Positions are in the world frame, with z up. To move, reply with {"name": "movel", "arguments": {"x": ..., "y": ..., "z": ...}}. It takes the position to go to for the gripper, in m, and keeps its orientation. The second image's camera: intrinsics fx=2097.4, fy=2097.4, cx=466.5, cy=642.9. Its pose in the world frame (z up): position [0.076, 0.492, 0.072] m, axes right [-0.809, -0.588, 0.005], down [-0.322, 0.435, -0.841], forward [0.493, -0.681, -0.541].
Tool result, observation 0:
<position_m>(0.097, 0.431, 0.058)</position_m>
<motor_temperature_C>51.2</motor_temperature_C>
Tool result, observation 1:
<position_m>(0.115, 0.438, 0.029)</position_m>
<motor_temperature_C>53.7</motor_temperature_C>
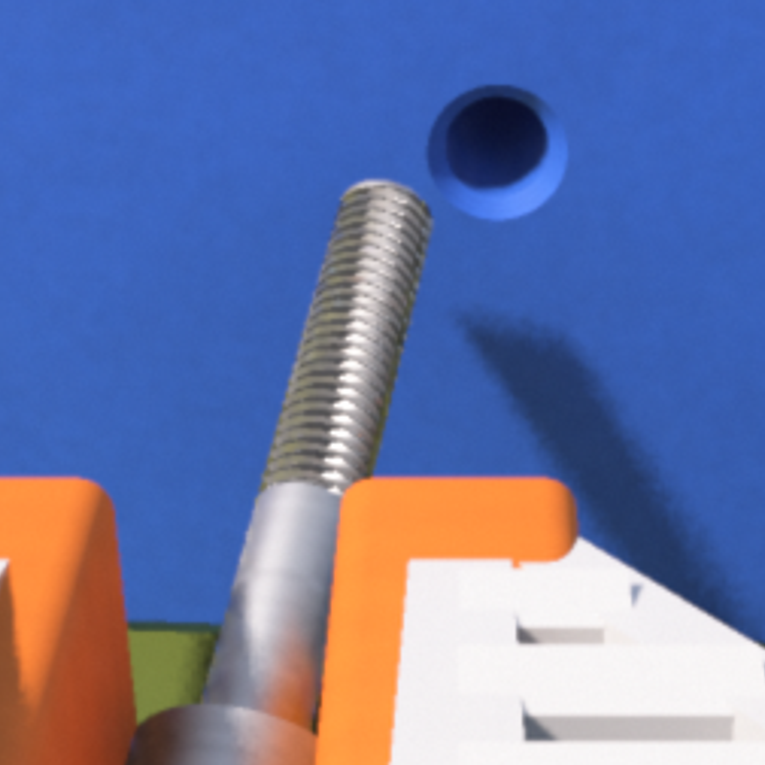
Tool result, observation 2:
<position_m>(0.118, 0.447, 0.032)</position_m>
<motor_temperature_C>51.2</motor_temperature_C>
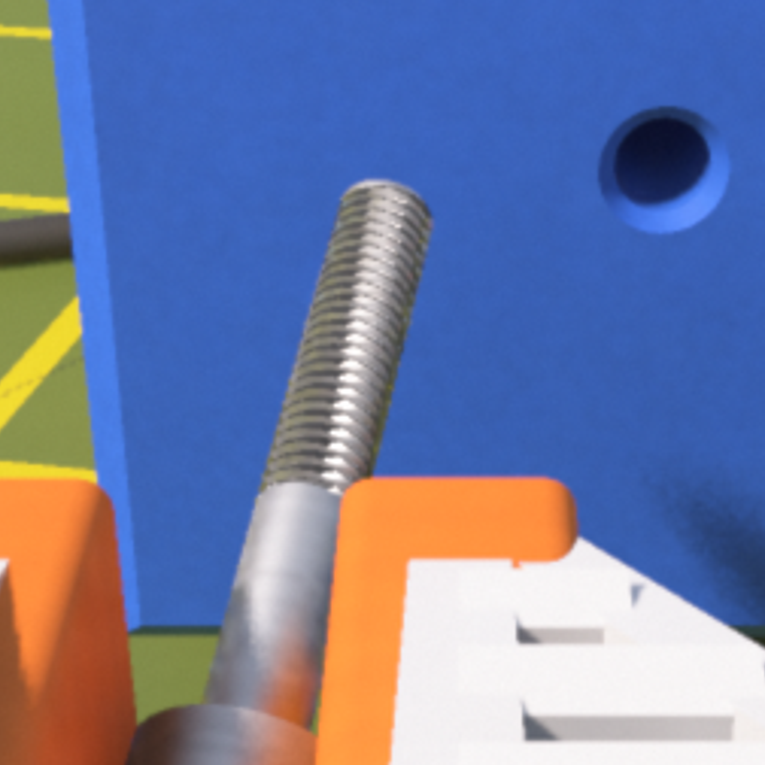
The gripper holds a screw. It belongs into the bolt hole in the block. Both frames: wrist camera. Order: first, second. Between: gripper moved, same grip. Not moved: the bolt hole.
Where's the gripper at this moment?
(0.118, 0.447, 0.032)
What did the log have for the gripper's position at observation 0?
(0.097, 0.431, 0.058)
